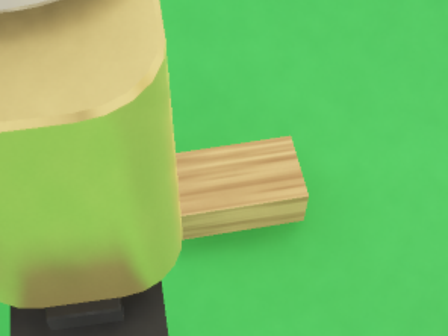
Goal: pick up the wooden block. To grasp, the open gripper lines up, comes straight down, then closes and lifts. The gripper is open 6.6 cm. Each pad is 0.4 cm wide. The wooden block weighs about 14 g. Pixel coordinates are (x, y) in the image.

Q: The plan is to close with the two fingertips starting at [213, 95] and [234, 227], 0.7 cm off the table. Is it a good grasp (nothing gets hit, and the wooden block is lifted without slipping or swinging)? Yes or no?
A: Yes
